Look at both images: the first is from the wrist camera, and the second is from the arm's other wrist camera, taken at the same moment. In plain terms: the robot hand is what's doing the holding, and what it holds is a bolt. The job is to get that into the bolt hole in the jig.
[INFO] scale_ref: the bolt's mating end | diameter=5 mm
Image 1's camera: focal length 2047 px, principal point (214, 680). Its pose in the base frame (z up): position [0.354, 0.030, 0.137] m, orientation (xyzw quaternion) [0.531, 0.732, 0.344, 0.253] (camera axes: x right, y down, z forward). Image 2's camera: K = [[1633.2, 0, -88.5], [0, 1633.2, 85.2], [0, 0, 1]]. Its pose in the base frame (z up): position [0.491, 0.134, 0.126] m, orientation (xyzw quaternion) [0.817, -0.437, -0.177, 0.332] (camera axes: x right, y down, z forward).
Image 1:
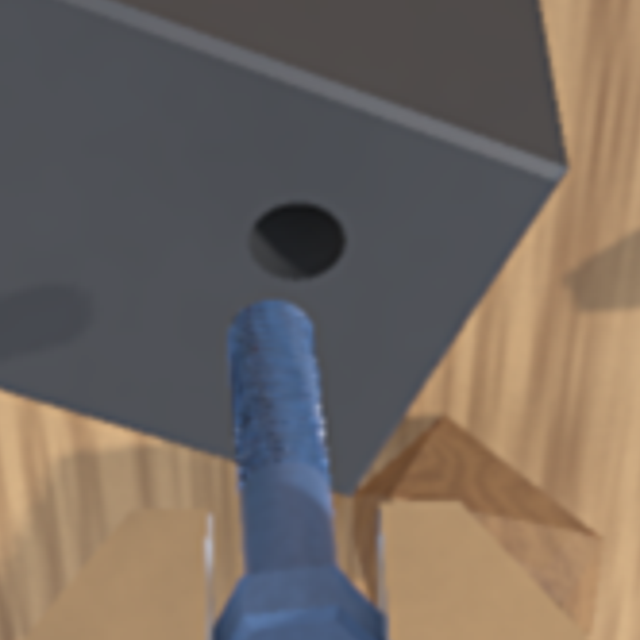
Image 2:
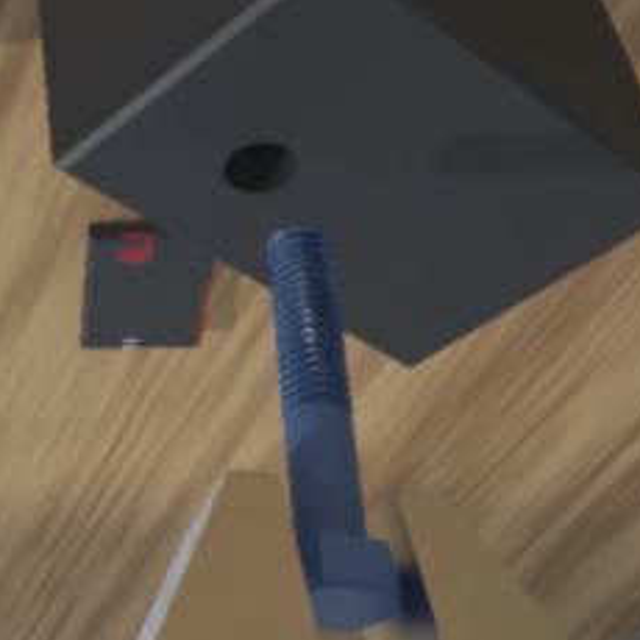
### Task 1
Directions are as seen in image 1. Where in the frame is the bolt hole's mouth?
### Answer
(297, 242)

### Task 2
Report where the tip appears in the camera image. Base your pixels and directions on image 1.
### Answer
(269, 334)

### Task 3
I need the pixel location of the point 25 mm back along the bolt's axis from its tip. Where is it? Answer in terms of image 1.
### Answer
(296, 625)

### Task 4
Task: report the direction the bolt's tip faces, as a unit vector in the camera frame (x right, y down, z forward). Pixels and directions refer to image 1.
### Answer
[-0.03, -0.69, 0.72]

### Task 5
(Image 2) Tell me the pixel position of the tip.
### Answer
(299, 243)

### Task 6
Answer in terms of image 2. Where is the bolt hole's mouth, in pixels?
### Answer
(260, 168)

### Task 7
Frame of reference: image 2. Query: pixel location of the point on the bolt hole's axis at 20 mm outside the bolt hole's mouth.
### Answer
(303, 376)

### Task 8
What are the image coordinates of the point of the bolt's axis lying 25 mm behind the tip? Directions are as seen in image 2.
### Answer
(331, 556)

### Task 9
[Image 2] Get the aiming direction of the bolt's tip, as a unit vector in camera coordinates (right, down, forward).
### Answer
[0.07, -0.77, 0.64]

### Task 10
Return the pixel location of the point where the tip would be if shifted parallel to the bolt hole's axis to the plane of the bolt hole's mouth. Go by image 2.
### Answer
(283, 168)

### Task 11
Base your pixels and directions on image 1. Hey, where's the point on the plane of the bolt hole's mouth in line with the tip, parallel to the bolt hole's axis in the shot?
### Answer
(268, 248)

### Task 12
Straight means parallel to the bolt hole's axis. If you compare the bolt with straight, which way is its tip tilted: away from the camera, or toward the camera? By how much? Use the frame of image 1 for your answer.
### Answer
Away from the camera, 7 degrees

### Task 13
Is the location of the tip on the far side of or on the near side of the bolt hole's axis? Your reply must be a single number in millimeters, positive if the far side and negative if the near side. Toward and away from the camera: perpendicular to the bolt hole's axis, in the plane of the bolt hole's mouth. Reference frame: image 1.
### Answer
0.4

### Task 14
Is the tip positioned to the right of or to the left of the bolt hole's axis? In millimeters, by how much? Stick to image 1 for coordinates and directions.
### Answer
Left, 1.8 mm

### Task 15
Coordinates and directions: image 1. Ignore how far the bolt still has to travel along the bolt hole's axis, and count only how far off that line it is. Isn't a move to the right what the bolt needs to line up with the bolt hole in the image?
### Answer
Yes

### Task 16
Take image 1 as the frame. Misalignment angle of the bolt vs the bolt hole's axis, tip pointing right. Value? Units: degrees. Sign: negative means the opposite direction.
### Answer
-2

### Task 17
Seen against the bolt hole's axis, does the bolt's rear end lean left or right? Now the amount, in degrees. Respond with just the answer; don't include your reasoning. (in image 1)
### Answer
Right, 2 degrees
